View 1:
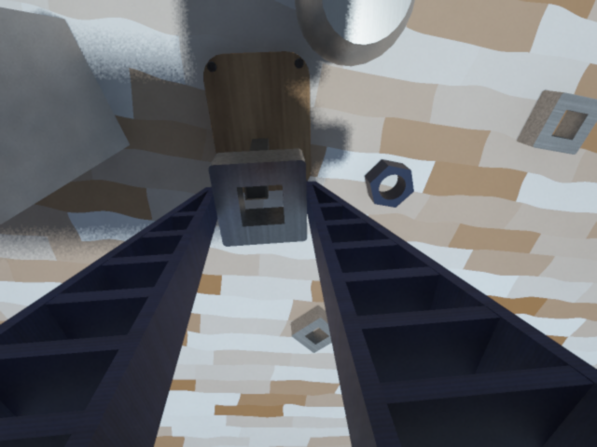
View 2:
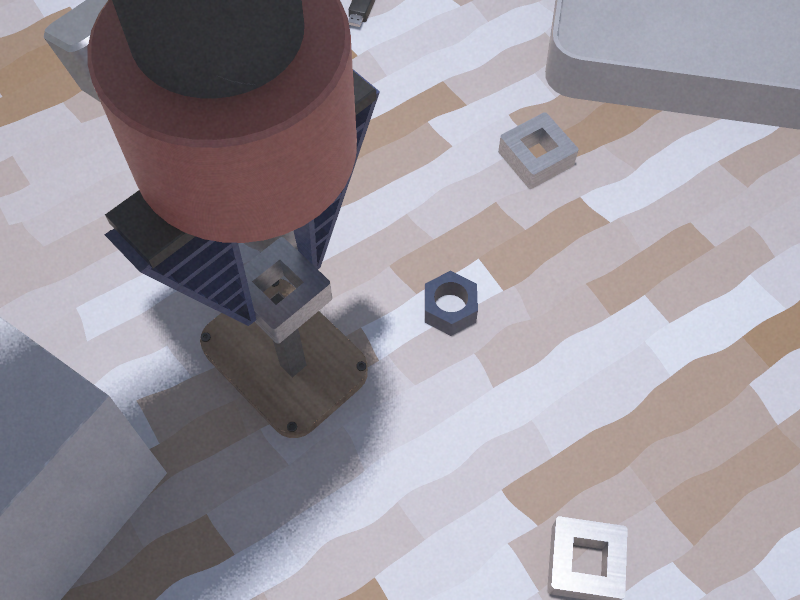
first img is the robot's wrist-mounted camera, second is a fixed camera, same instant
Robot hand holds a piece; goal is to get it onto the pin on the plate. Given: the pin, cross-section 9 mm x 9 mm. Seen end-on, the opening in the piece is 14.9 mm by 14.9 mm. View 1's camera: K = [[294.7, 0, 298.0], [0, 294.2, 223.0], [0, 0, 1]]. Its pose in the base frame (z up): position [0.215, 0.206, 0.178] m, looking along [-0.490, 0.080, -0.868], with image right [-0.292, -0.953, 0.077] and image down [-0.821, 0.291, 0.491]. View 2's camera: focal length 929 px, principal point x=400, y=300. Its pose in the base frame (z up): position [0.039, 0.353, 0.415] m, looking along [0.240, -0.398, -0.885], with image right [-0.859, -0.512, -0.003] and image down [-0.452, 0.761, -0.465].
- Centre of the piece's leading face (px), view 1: x=262, y=190
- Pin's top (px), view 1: x=255, y=190
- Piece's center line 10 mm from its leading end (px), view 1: x=262, y=201
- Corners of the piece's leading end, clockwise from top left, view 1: x=214, y=152, x=301, y=148, x=304, y=222, x=228, y=227
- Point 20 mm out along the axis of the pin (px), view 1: x=252, y=214
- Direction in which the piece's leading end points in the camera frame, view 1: [-0.08, -0.49, 0.87]
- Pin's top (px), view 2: x=277, y=303
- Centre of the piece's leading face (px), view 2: x=281, y=297
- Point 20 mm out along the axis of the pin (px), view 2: x=271, y=280
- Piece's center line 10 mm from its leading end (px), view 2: x=279, y=286
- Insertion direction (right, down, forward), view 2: [0.00, 0.46, 0.89]
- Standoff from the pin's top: 1.2 mm
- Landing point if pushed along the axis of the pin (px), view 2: x=282, y=299
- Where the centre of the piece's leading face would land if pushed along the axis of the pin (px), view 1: x=262, y=189
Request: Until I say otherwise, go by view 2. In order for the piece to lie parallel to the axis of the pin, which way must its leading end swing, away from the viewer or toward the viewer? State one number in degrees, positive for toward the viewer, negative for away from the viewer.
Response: +0.1
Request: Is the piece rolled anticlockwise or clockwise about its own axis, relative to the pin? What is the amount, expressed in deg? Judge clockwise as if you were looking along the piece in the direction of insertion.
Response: 0.0°
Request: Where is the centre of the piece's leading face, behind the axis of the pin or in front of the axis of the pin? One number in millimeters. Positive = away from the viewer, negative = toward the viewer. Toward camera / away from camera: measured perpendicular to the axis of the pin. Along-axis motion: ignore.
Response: +1.5
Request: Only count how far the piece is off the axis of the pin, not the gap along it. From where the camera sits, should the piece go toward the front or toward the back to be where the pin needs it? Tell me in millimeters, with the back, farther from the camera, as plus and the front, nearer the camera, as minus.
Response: -1.5 mm
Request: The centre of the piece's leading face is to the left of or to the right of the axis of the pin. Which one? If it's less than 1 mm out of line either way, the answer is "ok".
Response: Right
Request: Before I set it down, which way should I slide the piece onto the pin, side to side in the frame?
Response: Left
